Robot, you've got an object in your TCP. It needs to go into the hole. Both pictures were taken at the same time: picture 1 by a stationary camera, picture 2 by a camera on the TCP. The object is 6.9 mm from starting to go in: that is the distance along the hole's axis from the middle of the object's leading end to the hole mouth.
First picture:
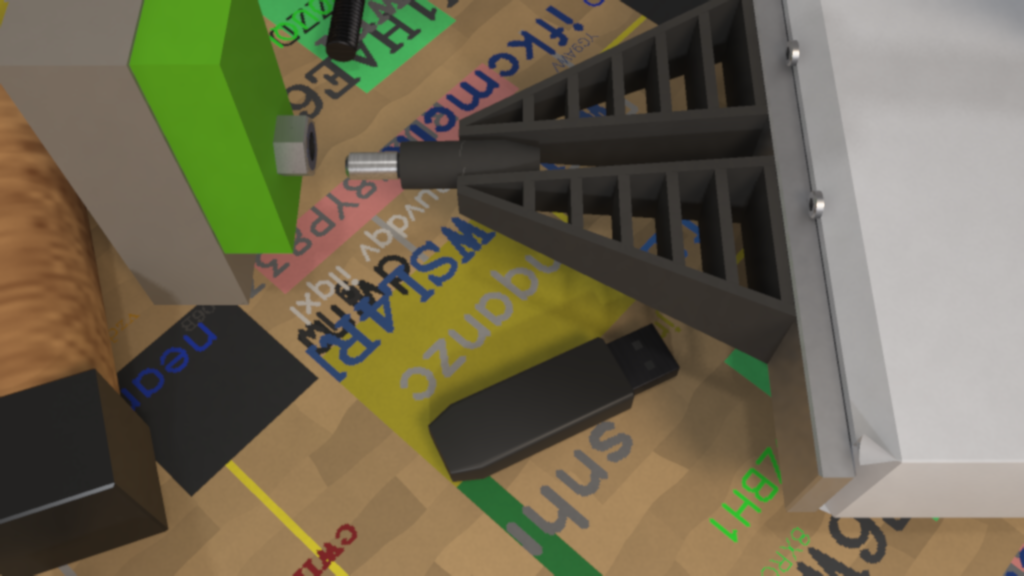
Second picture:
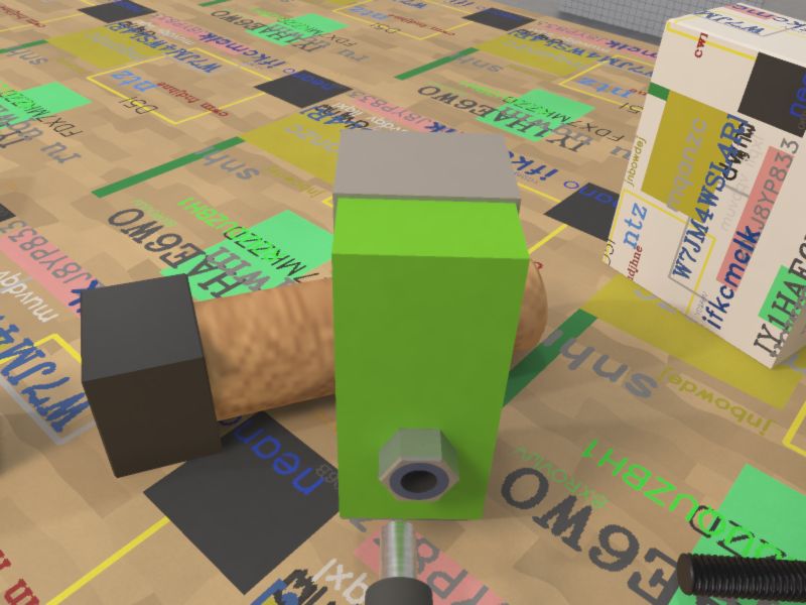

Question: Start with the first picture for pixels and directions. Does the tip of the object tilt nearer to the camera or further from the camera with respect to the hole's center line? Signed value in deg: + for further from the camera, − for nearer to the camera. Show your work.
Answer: If it were straight, the object would be seen about 80° from end-on
It's seen about 80° from end-on
Its tail end leans 80 - 80 = 0°
Final answer: 0
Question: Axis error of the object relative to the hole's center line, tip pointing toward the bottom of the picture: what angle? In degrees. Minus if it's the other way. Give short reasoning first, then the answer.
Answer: Tip at (346, 166)
30 mm back along its center line: (498, 164)
If it were straight, that would be at (498, 166)
The difference has a component of 1.7 px toward the top of the picture
At about 5.09 px/mm, that's 1.7 / 5.09 = 0.3 mm
Its tail end leans asin(0.3 / 30) = 1° that way, so its tip points toward the bottom of the picture
Final answer: 1
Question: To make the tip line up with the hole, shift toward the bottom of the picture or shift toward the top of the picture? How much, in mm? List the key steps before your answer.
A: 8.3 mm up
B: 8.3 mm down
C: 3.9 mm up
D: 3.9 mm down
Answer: Tip at (346, 166), hole at (311, 146)
Gap along the axis ≈ 6.9 mm
Pushed straight in, it lands at (312, 166)
Its miss has a component of 19.9 px toward the bottom of the picture
Scale that way ≈ 5.1 px/mm
Offset = 19.9 / 5.1 = 3.9 mm
Final answer: C
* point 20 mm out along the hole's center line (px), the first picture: (412, 146)
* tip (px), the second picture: (398, 526)
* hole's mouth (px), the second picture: (419, 481)
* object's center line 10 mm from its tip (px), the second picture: (398, 588)
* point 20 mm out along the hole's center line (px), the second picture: (423, 603)
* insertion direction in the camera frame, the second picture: [-0.01, -0.63, 0.78]
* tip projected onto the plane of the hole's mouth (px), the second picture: (397, 489)
